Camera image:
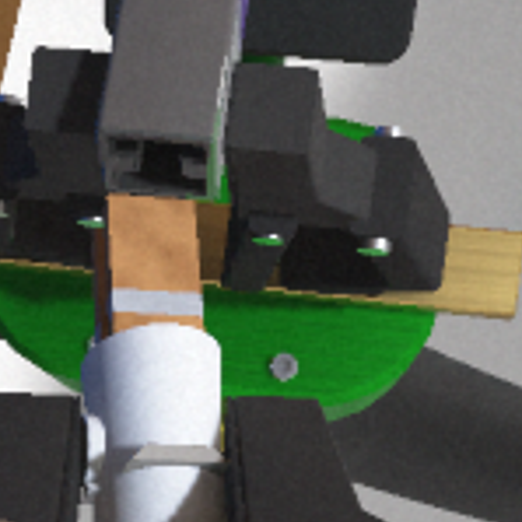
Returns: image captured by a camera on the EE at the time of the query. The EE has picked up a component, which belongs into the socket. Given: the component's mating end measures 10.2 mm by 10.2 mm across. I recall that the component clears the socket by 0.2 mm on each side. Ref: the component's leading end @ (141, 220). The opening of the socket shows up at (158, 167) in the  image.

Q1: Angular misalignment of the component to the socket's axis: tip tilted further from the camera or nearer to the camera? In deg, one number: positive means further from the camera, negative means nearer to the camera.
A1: 6.0

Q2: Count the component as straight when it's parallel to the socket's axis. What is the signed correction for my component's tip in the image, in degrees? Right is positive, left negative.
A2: 11.3°

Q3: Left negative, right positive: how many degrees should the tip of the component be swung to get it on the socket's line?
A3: 11.3°

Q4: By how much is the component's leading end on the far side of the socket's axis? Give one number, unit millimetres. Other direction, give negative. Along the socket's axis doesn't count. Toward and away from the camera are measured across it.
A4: 1.2

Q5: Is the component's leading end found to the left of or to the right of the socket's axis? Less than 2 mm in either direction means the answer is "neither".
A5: neither

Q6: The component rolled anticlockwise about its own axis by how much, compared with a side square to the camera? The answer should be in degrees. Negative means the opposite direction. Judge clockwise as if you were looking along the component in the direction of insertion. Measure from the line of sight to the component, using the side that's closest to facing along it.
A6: -14.5

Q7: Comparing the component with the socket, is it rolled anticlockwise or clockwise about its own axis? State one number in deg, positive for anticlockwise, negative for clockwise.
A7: -16.0

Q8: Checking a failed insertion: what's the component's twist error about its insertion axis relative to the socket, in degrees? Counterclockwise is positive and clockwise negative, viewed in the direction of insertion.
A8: -16.0°

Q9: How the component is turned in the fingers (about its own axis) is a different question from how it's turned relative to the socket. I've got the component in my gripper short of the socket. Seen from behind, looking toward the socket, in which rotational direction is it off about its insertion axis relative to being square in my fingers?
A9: Clockwise

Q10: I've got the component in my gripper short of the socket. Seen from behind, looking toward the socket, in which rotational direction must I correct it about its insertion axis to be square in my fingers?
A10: Counter-clockwise

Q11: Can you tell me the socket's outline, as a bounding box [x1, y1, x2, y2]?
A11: [111, 139, 202, 193]

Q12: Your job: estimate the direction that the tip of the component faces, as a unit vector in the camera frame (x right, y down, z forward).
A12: [-0.04, -0.94, 0.35]

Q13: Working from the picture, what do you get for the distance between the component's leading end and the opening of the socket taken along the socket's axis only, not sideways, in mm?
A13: 6.6 mm

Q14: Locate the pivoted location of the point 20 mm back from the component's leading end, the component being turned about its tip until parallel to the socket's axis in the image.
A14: (114, 376)

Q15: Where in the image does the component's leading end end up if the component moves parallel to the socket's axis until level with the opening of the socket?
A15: (149, 171)

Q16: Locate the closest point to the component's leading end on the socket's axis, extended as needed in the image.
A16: (149, 216)
